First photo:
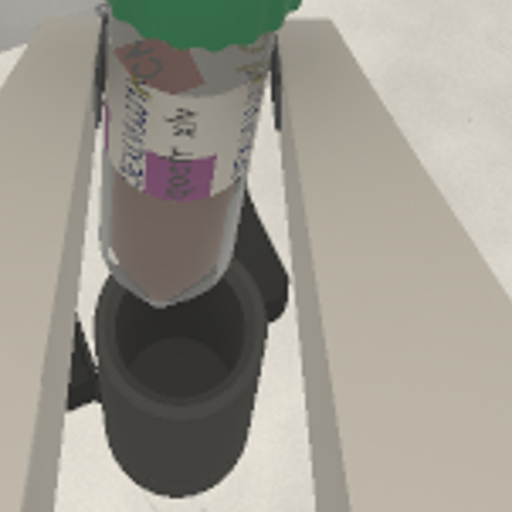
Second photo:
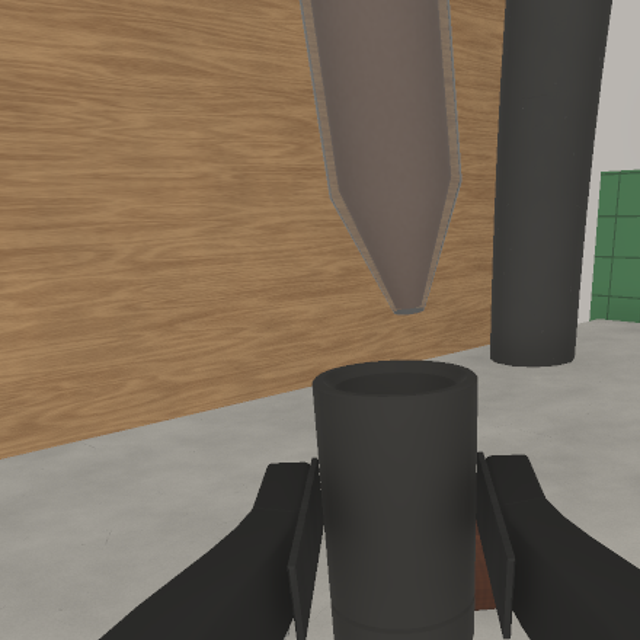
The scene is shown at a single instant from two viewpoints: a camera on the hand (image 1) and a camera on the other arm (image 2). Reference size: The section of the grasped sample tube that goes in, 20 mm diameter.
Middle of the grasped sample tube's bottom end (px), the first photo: (159, 291)
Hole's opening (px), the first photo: (180, 322)
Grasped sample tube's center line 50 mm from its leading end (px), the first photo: (181, 112)
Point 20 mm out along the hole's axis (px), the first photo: (182, 277)
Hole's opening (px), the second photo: (394, 376)
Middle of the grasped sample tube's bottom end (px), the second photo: (409, 311)
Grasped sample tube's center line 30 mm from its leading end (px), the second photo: (385, 95)
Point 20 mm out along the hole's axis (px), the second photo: (390, 251)
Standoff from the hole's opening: 11.1 mm
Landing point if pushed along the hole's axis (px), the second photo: (410, 379)
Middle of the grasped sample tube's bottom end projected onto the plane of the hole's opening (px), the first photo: (159, 315)
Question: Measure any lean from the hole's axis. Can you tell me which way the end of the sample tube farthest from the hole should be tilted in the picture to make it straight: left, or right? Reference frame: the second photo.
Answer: Right
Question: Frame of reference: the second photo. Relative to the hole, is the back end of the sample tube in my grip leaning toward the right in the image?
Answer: No
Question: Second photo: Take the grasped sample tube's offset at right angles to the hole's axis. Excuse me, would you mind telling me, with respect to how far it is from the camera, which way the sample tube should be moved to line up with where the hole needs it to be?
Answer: Farther from the camera
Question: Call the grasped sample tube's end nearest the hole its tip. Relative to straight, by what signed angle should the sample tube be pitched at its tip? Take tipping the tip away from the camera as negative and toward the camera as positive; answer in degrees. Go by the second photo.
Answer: +4.2°
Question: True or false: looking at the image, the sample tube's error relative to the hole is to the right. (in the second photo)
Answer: True
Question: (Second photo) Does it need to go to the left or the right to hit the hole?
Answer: left
